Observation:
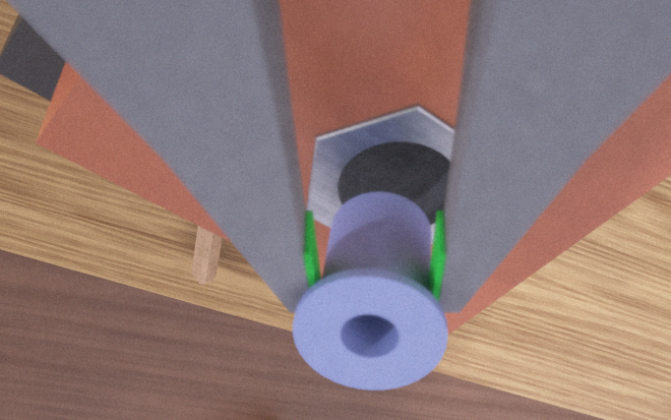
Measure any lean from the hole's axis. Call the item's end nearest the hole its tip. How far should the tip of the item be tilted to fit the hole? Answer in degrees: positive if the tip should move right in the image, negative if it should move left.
-4°

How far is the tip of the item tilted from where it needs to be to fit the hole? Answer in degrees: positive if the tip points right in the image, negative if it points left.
+4°

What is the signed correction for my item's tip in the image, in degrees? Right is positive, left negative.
-4°

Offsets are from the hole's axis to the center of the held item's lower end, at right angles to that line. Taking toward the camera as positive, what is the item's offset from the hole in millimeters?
-4.3 mm

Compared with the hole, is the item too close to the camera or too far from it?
Too far

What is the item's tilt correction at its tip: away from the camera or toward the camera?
The tip needs 9° toward the camera.

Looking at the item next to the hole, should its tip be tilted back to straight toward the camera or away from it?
Its tip should be tilted back toward the camera.

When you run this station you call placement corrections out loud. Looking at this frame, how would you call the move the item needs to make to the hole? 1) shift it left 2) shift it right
2
